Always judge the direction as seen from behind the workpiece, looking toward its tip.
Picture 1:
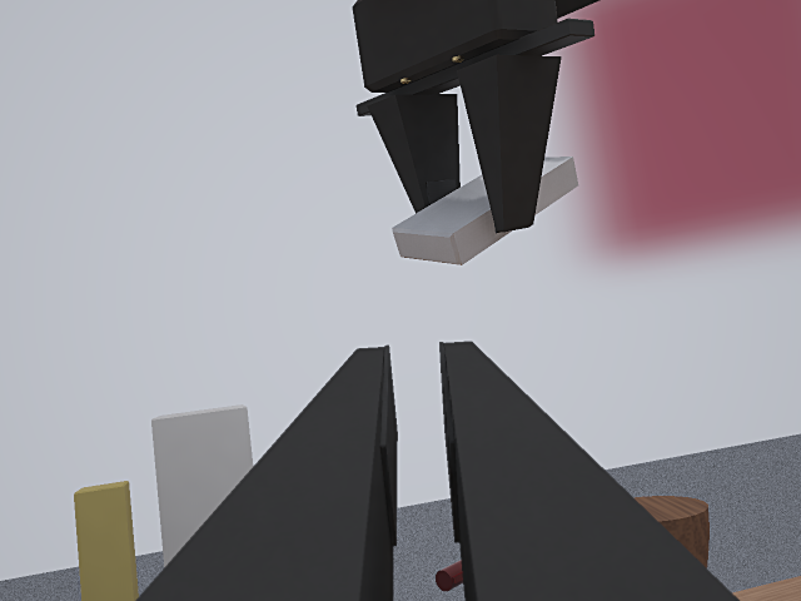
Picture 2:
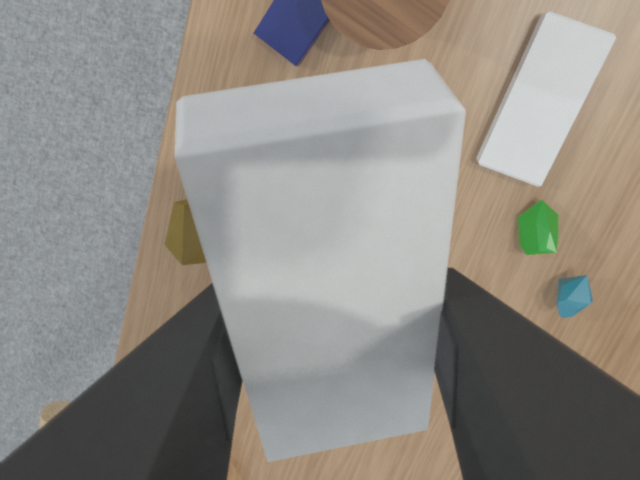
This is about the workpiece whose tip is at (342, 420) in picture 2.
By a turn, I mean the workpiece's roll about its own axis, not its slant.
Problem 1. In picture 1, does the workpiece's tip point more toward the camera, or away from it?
Toward
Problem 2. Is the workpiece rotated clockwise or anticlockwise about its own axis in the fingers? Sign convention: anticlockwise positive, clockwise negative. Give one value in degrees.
9
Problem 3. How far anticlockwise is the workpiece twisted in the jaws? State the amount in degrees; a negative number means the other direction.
9
